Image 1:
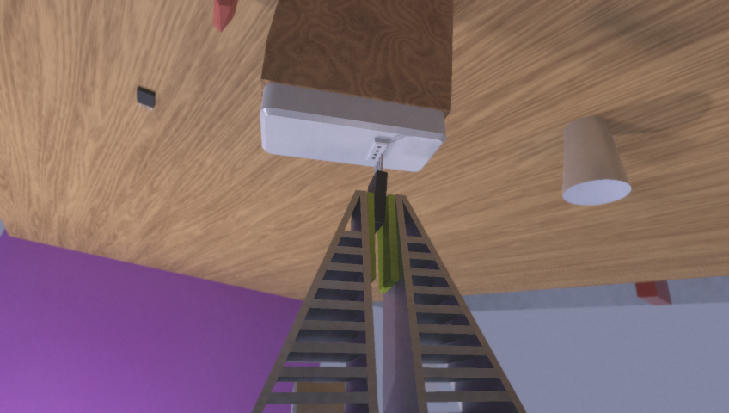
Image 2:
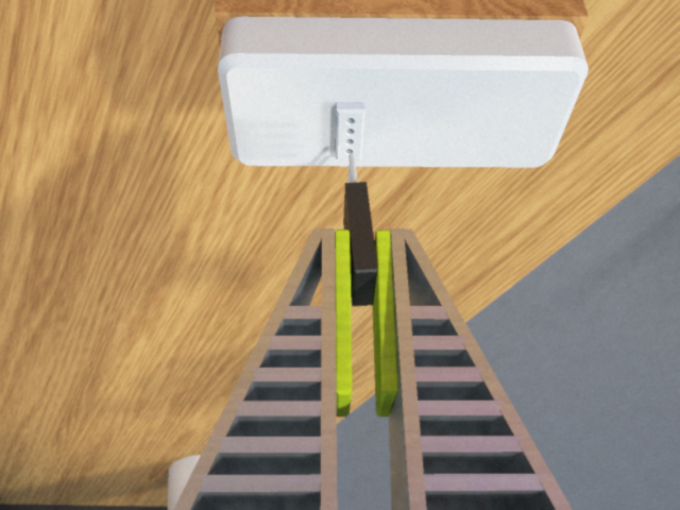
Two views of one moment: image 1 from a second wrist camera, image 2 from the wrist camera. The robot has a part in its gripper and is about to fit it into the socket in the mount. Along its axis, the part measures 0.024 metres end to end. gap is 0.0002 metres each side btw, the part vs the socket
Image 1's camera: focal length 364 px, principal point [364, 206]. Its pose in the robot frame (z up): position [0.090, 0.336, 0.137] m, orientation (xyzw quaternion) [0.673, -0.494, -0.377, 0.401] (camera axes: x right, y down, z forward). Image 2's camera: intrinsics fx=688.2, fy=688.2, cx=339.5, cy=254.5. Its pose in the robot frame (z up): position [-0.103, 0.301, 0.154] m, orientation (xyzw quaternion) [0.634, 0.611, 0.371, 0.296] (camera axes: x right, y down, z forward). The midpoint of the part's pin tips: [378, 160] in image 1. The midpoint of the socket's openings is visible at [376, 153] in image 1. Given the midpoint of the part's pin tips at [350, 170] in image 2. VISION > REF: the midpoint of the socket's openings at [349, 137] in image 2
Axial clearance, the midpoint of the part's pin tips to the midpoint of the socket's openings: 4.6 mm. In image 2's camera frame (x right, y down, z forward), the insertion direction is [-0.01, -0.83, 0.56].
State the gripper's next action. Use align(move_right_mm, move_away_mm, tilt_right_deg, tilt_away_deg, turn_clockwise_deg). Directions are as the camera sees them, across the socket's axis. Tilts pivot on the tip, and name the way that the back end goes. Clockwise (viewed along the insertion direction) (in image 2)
align(0.0, -3.4, -4, -1, 0)
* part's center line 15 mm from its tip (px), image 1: [375, 201]
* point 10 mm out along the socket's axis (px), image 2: [350, 181]
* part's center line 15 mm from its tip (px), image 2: [358, 241]
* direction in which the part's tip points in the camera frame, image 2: [-0.08, -0.84, 0.54]
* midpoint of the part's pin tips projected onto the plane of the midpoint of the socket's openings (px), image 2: [350, 150]
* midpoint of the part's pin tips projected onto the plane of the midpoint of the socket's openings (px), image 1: [378, 148]
